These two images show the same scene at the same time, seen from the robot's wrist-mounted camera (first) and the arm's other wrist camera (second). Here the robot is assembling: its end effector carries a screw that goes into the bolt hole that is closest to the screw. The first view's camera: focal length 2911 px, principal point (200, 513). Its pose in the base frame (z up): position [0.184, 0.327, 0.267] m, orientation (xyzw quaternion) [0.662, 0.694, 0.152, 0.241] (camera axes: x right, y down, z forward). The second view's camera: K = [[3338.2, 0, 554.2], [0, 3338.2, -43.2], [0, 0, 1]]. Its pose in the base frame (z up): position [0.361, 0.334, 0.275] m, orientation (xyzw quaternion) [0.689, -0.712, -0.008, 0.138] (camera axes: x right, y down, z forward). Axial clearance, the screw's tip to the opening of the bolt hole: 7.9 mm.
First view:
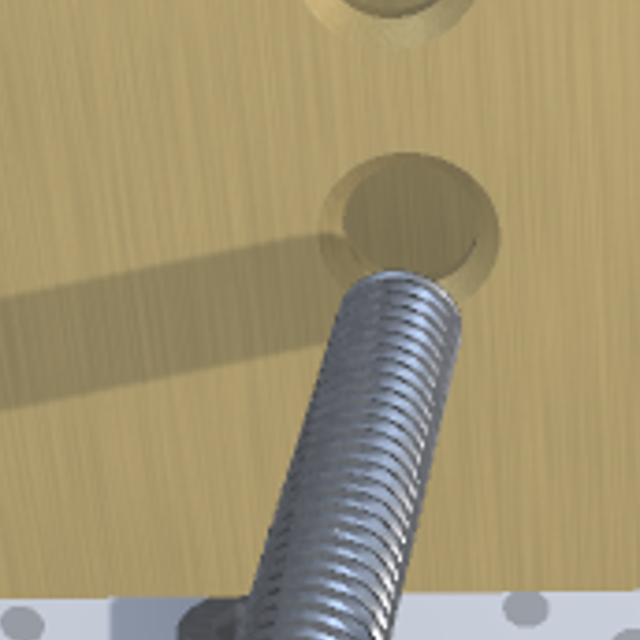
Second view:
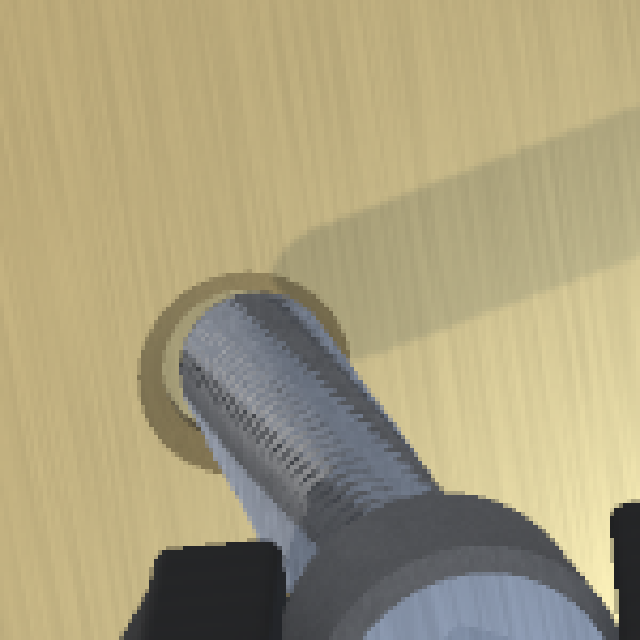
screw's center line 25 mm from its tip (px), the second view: (322, 473)
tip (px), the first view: (400, 321)
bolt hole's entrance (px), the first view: (408, 235)
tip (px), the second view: (253, 363)
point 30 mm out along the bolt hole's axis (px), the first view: (376, 429)
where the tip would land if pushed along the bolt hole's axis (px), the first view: (408, 274)
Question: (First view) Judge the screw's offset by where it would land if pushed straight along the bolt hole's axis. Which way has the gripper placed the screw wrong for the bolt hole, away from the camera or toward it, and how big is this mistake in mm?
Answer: Away from the camera, 3 mm.
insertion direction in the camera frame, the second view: [-0.18, -0.20, 0.96]
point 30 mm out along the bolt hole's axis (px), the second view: (294, 539)
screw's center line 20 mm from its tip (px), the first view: (360, 469)
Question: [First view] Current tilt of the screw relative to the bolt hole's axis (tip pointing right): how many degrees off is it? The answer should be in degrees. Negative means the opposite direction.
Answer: 3
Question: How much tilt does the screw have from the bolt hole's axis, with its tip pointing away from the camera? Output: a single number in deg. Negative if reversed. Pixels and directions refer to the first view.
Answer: -4
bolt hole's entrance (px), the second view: (244, 374)
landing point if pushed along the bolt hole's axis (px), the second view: (241, 326)
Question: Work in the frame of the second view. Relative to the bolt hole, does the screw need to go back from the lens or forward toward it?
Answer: Back from the lens, 3 mm.
